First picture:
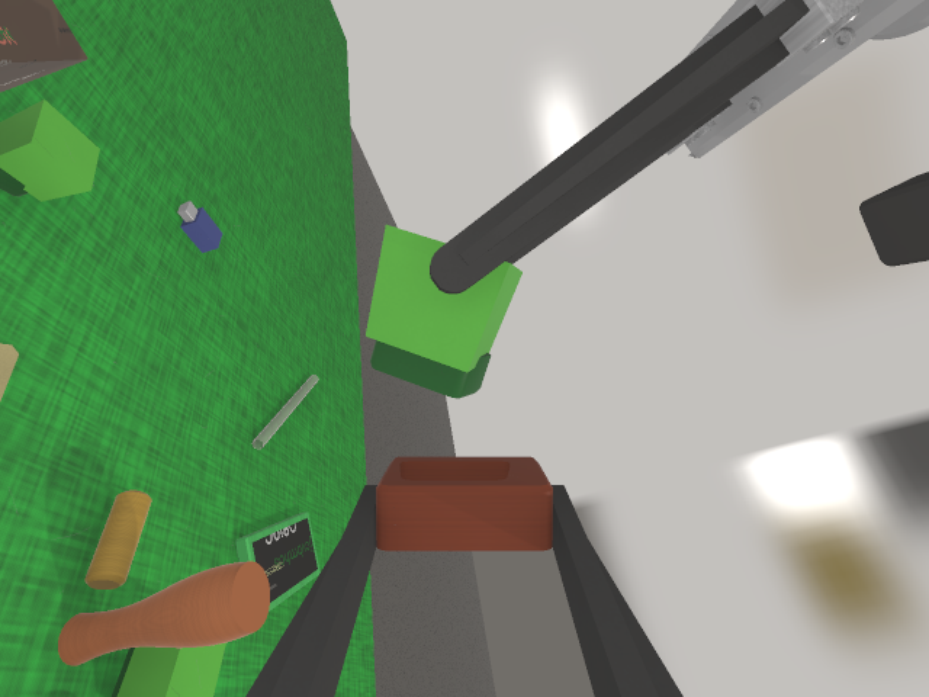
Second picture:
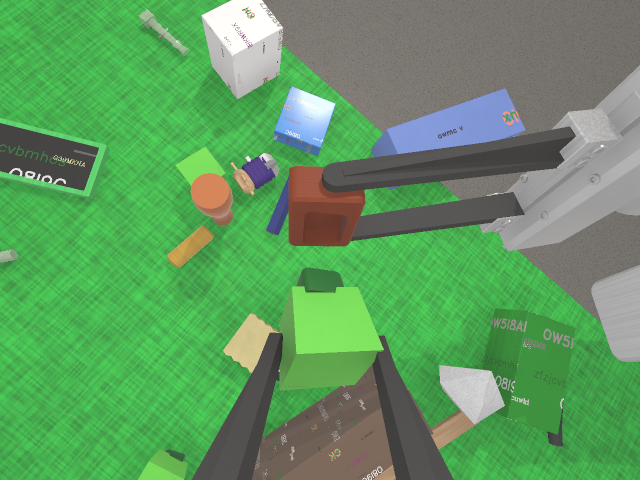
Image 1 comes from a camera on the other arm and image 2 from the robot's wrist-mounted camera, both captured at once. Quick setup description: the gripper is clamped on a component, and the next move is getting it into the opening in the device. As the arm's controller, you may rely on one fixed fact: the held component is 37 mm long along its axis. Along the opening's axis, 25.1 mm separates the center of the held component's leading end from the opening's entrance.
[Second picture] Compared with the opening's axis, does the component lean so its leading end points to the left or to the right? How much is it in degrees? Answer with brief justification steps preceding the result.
Leading end at (314, 288)
30 mm back along its center line: (325, 352)
If it were straight, that would be at (315, 359)
The difference has a component of 10.7 px to the right
At about 2.49 px/mm, that's 10.7 / 2.49 = 4.3 mm
Its tail end leans asin(4.3 / 30) = 8° that way, so its leading end points to the left
=> 8° left

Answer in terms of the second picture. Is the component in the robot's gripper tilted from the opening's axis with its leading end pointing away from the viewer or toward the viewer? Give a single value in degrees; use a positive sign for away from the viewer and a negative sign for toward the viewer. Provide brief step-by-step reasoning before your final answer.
If it were straight, the component would be seen about 73° from end-on
It's seen about 56° from end-on
Its tail end leans 73 - 56 = 17° toward the viewer, so its leading end points away from the viewer
=> 17

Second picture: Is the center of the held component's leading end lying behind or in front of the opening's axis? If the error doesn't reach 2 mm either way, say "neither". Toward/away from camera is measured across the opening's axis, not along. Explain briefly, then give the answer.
The second picture: leading end at (314, 288), opening at (323, 229)
The first picture: leading end at (421, 378), opening at (454, 470)
Let g be the gap along the axis, d the offset away from the second picture's camera, and s the offset to the right in the second picture
s ≈ -5.0 mm
In the second picture it looks 26.4 mm out along the axis: 0.89 g + 0.45 d + 0.01 s = 26.4
In the first picture it looks -9.3 mm across the axis (right is positive): -1.0 d + 0.07 s = -9.3
Solving: g = 25.2 mm, d = 9.0 mm
=> behind

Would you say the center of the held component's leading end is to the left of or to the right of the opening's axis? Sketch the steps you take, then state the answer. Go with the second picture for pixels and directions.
Leading end at (314, 288), opening at (323, 229)
Gap along the axis ≈ 25.1 mm
Pushed straight in, it lands at (313, 238)
Its miss has a component of 10.6 px to the left
Scale that way ≈ 2.13 px/mm
Offset = 10.6 / 2.13 = 5.0 mm
=> left

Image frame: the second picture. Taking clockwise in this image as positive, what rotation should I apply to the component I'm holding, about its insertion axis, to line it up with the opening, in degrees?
-12°

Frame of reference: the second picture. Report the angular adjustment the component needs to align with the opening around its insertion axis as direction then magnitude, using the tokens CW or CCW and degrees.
CCW 12
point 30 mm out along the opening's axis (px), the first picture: (454, 362)
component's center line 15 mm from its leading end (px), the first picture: (437, 328)
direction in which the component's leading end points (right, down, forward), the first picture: [-0.30, 0.94, 0.15]
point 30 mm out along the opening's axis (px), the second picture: (325, 293)
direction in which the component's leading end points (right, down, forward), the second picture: [-0.16, -0.73, 0.66]
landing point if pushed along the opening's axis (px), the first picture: (421, 466)
